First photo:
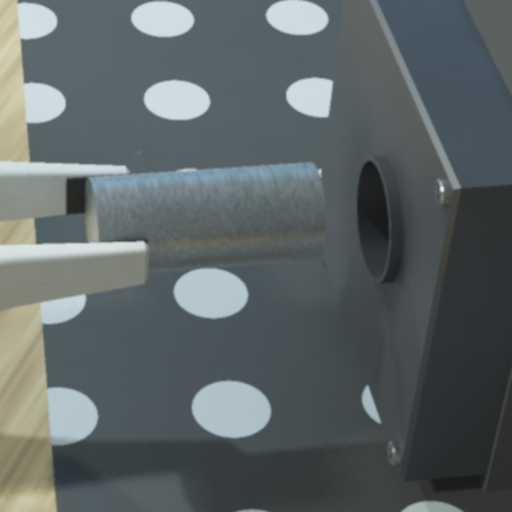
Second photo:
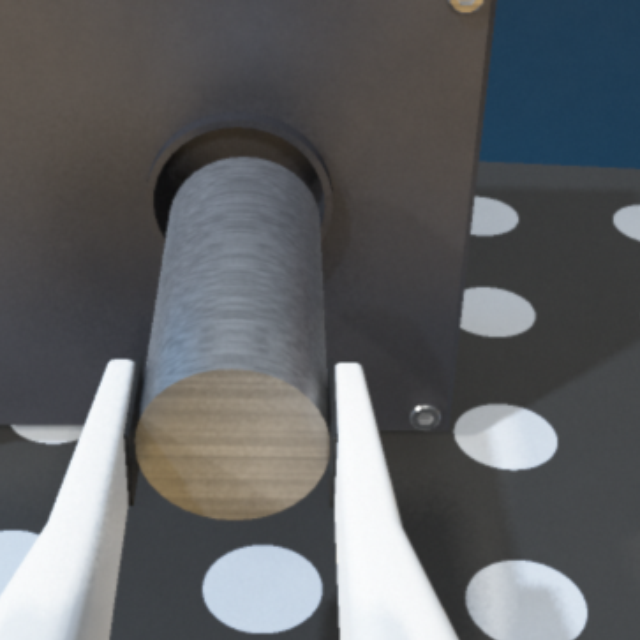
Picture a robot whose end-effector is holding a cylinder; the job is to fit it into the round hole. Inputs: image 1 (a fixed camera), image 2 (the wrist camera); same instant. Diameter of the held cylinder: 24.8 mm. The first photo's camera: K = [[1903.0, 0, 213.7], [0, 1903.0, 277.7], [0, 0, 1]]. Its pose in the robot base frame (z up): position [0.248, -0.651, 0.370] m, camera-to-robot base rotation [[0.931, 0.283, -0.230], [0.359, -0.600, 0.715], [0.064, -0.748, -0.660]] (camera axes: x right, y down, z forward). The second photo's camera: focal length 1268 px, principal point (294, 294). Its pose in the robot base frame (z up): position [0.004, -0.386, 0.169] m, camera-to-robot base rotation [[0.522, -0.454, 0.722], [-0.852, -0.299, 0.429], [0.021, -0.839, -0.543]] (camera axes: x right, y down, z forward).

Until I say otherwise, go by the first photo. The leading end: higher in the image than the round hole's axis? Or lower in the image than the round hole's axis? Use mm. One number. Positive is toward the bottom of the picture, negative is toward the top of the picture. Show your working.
Leading end at (314, 211), round hole at (372, 219)
Gap along the axis ≈ 16.5 mm
Pushed straight in, it lands at (376, 206)
Its miss has a component of 12.6 px toward the top of the picture
Scale that way ≈ 3.9 px/mm
Offset = 12.6 / 3.9 = 3.2 mm
Answer: -3.2
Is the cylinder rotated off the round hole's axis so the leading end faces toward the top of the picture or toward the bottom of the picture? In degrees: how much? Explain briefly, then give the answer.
Leading end at (314, 211)
50 mm back along its center line: (119, 225)
If it were straight, that would be at (119, 225)
The difference has a component of 0.0 px toward the top of the picture
At about 4.01 px/mm, that's 0.0 / 4.01 = 0.0 mm
Its tail end leans asin(0.0 / 50) = 0° that way
Answer: 0 degrees
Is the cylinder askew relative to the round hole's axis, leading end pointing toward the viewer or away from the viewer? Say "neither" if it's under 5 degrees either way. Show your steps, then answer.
If it were straight, the cylinder would be seen about 76° from end-on
It's seen about 76° from end-on
Its tail end leans 76 - 76 = 0°
Answer: neither
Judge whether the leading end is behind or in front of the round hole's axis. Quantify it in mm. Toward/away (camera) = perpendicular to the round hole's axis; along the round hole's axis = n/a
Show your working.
The first photo: leading end at (314, 211), round hole at (372, 219)
The second photo: leading end at (244, 224), round hole at (239, 205)
Let g be the gap along the axis, d the offset away from the first photo's camera, and s the offset downward in the first photo
s ≈ -3.2 mm
In the first photo it looks 14.6 mm out along the axis: 0.96 g + 0.26 d = 14.6
In the second photo it looks 1.1 mm across the axis (right is positive): -0.72 d + 0.69 s = 1.1
Solving: g = 16.5 mm, d = -4.6 mm
Answer: 4.6 mm in front
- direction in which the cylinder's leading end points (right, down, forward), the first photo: [0.98, -0.08, 0.18]
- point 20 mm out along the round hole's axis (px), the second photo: (235, 264)
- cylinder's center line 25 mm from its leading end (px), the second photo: (240, 308)
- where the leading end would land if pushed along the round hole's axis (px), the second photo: (247, 177)
